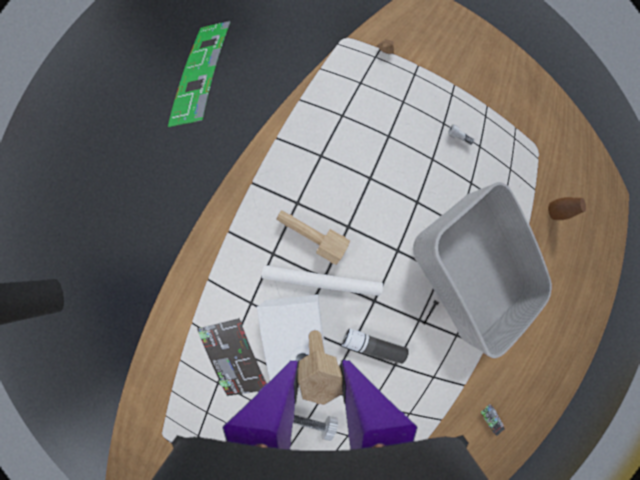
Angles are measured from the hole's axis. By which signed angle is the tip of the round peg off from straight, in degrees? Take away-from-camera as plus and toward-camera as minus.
-5°
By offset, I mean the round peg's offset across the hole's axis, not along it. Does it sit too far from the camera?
No.
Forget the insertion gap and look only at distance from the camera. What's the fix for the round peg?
Move it away from the camera.
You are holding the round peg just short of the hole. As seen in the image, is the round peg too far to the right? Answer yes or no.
Yes
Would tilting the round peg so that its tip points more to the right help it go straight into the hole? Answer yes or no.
yes
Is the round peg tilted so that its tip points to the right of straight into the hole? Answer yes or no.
no
